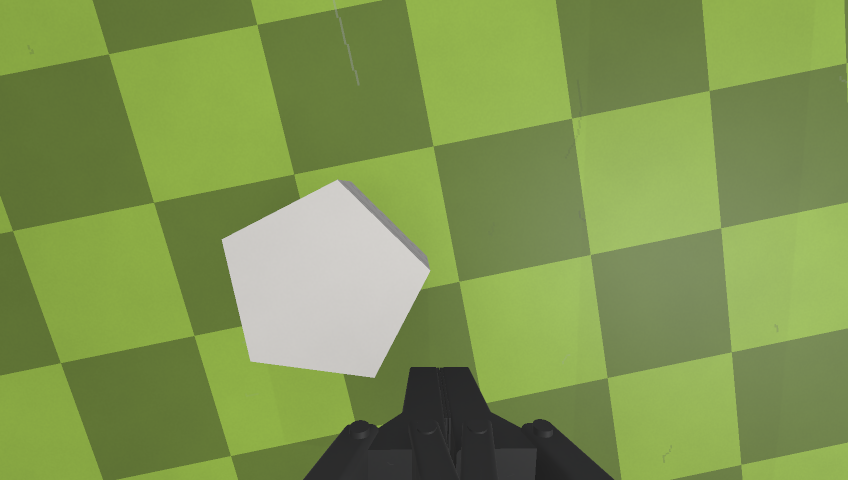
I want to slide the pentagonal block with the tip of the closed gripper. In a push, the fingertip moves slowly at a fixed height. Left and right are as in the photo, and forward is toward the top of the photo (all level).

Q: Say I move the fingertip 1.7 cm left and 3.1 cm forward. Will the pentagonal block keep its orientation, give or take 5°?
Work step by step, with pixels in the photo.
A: The push goes from [438, 396] to [384, 305].
In the photo, it goes mostly up.
The center of mass is at [332, 278].
The push's line passes right of the center of mass.
Pushing up, right of the center of mass, turns it counterclockwise.
Answer: No
